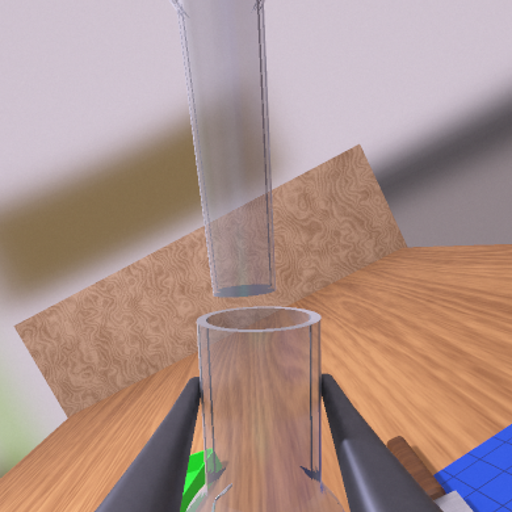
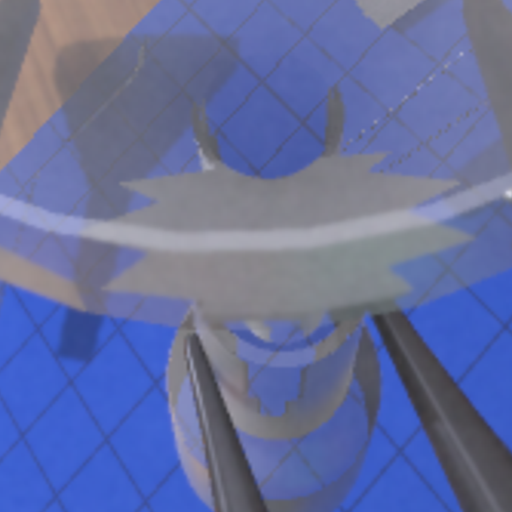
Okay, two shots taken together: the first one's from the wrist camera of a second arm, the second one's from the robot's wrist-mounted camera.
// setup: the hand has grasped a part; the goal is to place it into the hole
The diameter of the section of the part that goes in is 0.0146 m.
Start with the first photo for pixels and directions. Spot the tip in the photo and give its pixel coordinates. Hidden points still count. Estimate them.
[244, 292]

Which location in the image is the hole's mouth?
[258, 317]

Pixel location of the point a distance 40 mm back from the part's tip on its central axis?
[224, 60]

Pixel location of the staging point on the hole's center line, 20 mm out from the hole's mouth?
[255, 214]

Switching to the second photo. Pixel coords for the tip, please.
[281, 295]

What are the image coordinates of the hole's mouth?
[280, 270]

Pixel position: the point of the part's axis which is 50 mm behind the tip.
[267, 104]

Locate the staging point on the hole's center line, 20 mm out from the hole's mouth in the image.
[284, 207]

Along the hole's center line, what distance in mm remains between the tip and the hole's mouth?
5.9 mm

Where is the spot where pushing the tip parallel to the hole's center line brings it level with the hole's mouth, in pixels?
[280, 311]

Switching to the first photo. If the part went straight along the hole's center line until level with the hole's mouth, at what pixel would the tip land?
[245, 323]

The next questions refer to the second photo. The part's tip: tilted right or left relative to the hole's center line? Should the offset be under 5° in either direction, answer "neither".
neither

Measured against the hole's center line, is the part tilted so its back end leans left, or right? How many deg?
Left, 3°

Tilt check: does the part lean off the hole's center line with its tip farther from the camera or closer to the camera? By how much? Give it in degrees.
Farther, 1°

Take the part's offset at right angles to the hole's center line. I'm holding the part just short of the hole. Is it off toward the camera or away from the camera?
It's off toward the camera.

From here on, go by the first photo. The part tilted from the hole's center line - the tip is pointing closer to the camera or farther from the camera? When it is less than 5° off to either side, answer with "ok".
ok
